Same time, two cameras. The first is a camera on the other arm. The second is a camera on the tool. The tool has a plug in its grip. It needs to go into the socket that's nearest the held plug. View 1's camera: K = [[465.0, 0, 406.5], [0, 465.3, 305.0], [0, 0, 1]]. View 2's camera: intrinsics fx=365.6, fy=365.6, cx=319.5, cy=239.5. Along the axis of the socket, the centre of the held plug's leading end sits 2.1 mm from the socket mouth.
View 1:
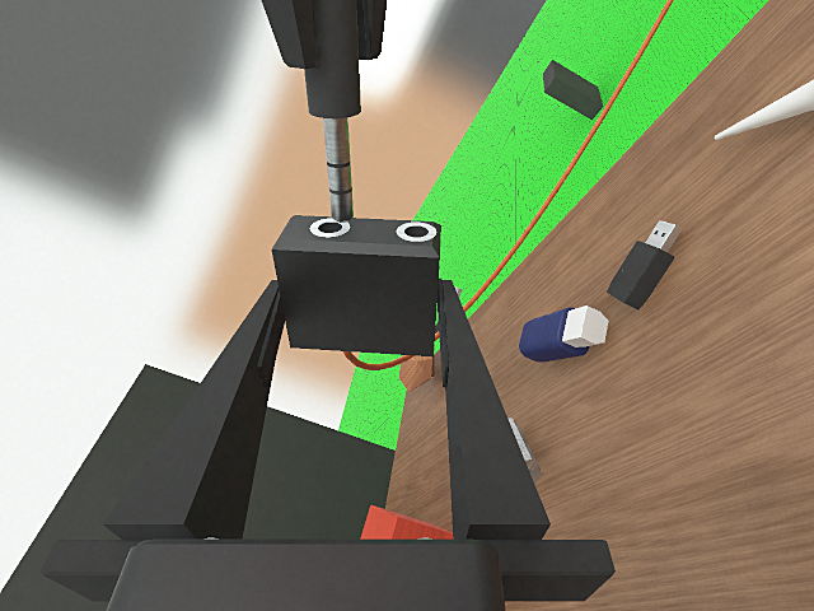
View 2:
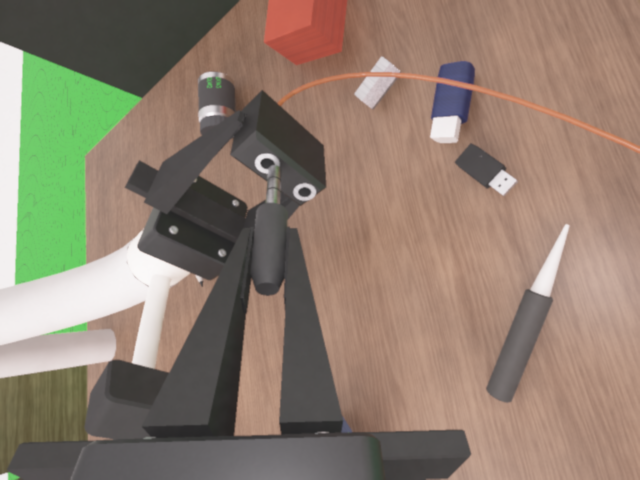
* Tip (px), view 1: (342, 219)
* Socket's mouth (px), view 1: (330, 227)
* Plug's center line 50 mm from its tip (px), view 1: (328, 18)
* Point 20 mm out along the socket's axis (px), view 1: (323, 160)
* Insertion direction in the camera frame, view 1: [-0.01, 0.79, 0.61]
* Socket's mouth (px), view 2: (267, 163)
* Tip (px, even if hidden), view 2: (274, 169)
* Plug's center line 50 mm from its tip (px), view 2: (269, 250)
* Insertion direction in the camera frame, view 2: [-0.03, -0.76, 0.65]
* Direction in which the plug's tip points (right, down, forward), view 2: [-0.04, -0.76, 0.65]
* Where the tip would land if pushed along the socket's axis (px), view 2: (275, 166)
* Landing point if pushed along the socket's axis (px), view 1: (343, 225)
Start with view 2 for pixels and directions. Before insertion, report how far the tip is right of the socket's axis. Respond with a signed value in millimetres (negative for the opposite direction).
4
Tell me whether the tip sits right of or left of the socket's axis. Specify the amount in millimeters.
Right, 4 mm
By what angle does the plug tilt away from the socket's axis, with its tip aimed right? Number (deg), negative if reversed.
-1
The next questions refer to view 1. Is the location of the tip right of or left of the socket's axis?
Right
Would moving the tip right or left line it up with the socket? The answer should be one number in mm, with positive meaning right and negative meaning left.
-4
